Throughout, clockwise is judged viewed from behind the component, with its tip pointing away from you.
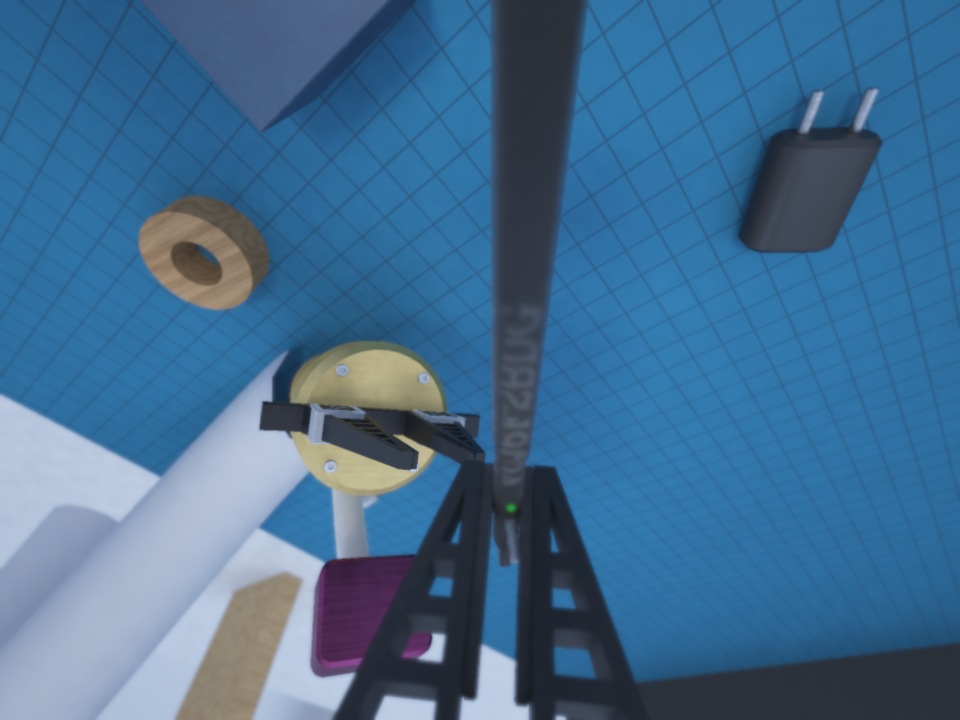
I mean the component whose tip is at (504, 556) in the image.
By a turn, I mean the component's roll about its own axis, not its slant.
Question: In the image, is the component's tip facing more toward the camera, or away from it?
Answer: Away
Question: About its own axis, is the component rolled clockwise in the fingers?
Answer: No
